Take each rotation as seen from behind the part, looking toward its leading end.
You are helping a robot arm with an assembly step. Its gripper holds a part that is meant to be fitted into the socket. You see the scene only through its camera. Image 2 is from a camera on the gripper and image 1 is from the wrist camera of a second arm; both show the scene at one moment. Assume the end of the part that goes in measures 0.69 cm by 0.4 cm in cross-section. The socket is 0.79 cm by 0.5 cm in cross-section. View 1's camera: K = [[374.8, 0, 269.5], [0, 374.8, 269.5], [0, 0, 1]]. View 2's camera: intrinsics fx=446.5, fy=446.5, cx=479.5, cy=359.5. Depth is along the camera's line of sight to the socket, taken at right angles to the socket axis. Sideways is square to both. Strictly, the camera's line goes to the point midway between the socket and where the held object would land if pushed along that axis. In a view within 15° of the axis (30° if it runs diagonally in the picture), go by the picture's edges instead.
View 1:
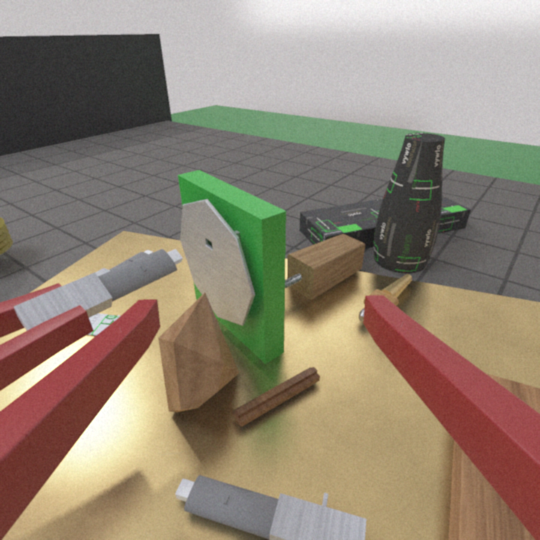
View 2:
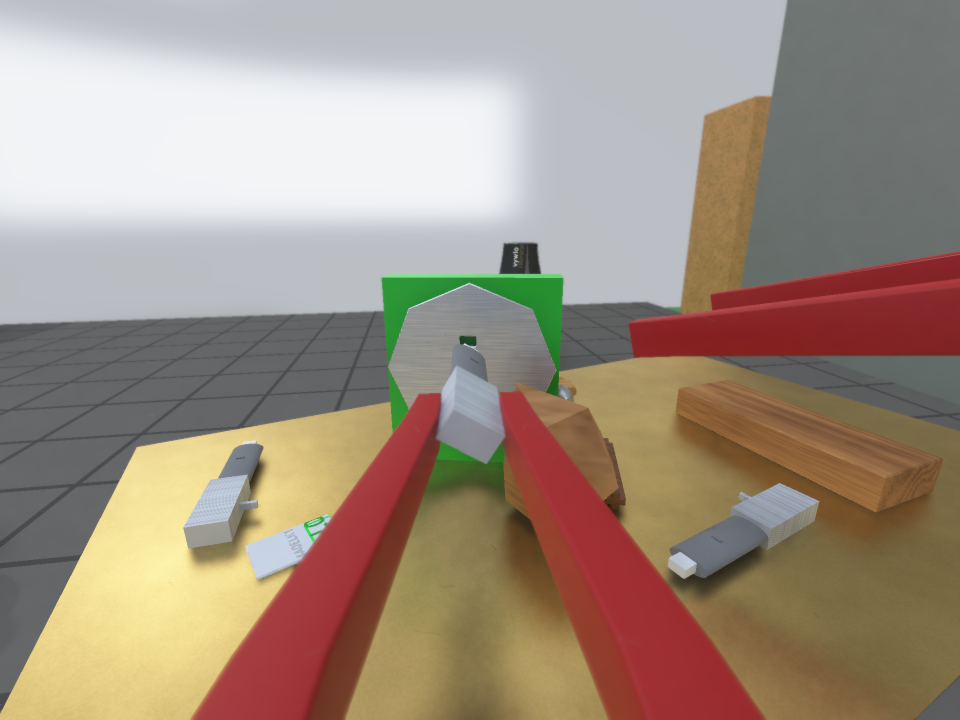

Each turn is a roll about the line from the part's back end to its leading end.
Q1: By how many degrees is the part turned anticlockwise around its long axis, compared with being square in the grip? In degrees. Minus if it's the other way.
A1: -31.1
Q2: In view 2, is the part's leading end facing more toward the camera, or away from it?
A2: Away
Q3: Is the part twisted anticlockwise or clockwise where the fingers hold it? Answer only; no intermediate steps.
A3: Clockwise
